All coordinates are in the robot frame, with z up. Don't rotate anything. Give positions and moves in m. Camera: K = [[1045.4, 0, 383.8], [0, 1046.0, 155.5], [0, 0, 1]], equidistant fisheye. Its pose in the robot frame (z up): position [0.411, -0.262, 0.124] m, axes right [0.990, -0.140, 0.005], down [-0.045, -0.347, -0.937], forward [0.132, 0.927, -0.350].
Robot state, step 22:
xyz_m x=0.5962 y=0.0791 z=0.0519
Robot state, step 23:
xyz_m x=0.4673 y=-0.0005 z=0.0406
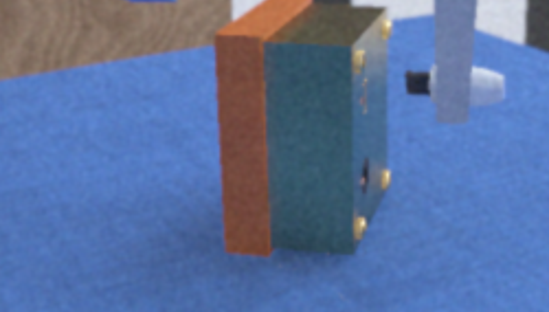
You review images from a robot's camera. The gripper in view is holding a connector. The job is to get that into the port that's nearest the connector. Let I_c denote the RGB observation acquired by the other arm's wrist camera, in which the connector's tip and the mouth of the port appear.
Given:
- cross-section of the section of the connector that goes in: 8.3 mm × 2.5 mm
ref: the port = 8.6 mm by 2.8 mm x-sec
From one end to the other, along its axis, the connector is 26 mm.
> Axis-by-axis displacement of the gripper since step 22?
x=-0.1289 y=-0.0796 z=-0.0113
